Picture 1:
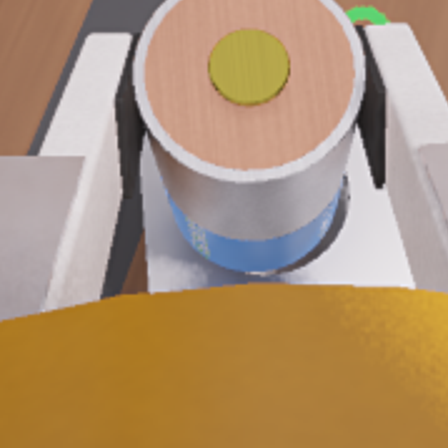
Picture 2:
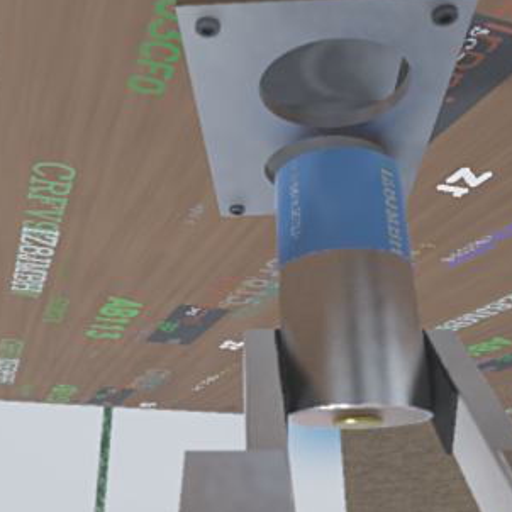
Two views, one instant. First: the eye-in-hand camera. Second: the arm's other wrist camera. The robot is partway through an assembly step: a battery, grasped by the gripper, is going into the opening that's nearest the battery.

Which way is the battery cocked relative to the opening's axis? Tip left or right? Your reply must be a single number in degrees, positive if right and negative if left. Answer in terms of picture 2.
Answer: 0

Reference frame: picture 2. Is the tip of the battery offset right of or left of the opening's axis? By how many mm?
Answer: 2.6 mm right

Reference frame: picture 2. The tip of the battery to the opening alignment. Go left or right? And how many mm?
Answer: 2.6 mm left
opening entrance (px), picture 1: (266,193)
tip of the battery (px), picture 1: (253,191)
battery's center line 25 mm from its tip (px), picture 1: (252,150)
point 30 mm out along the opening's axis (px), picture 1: (266,145)
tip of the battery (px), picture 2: (336,177)
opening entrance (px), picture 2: (326,168)
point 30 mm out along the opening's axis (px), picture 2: (334,274)
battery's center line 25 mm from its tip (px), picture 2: (344,266)
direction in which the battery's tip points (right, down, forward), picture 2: [0.00, -0.87, 0.48]
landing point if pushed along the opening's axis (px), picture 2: (335,167)
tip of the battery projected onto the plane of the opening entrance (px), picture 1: (253,195)
